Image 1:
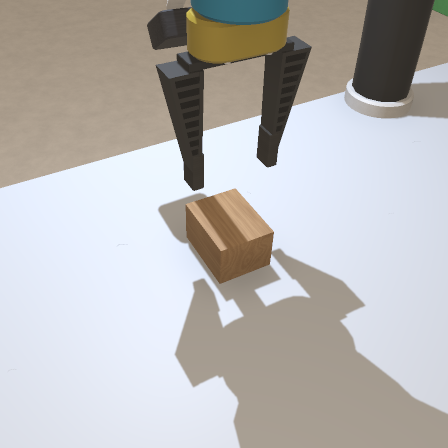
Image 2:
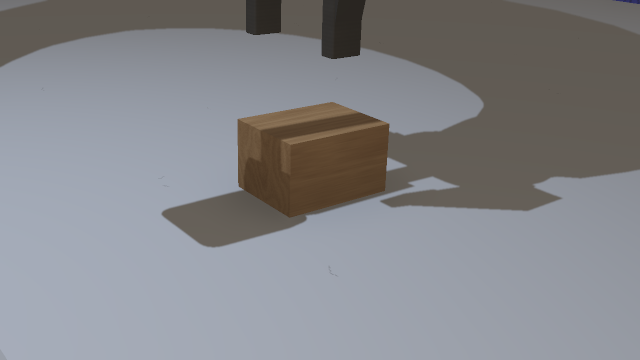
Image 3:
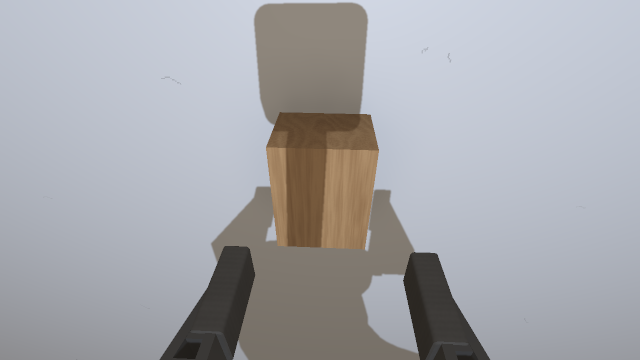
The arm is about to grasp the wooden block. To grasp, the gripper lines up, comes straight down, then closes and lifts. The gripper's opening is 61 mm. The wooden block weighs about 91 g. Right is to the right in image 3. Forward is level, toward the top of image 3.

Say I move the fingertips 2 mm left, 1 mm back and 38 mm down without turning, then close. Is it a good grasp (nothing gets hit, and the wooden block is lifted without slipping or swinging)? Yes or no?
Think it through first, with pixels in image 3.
Open fingertips: (266, 202) and (387, 205)
Their height above the table: 48 mm
Way in: clear.
Between the pads: nothing. They close 7 mm short of it.
Answer: No
